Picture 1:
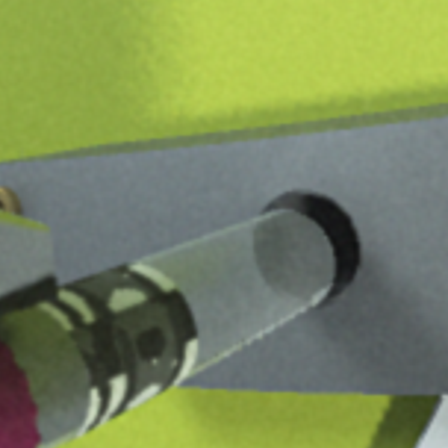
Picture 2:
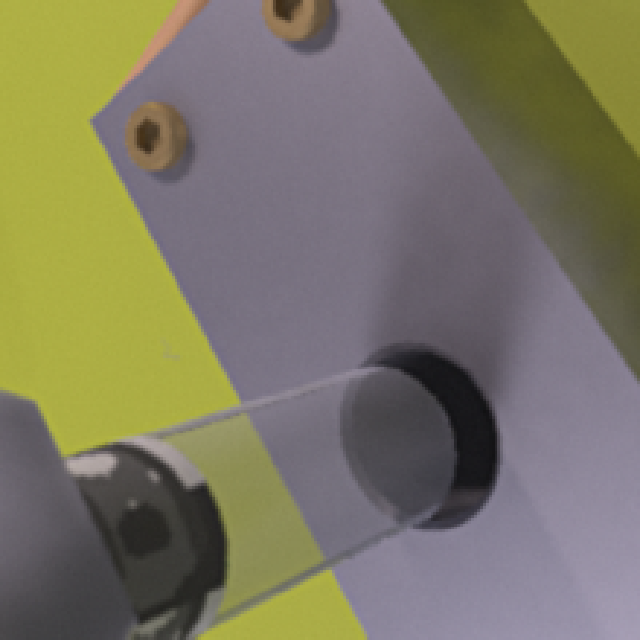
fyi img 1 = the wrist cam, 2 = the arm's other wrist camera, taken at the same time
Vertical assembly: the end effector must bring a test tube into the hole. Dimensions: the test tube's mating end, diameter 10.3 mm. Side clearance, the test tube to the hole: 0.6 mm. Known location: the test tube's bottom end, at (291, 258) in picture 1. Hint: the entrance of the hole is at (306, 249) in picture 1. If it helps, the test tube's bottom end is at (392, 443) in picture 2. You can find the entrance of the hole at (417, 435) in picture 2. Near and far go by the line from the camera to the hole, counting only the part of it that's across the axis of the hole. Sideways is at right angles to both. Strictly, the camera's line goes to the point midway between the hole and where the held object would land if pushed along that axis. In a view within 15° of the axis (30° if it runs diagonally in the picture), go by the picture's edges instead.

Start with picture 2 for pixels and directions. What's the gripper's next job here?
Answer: It's lined up and straight, so guide it straight in.
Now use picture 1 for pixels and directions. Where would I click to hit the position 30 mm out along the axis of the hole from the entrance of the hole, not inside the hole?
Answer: (129, 330)
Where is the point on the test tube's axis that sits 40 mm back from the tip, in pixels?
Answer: (9, 383)
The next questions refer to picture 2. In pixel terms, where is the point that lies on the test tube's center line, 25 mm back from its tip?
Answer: (150, 539)
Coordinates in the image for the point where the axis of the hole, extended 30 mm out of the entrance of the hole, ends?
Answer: (133, 552)
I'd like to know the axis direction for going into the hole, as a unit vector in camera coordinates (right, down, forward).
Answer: [0.58, 0.07, 0.81]
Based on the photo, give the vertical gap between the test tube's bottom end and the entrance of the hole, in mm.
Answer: 4 mm
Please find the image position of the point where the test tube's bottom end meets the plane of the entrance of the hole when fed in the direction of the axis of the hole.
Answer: (418, 432)
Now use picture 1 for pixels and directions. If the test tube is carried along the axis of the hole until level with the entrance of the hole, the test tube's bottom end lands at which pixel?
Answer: (308, 250)
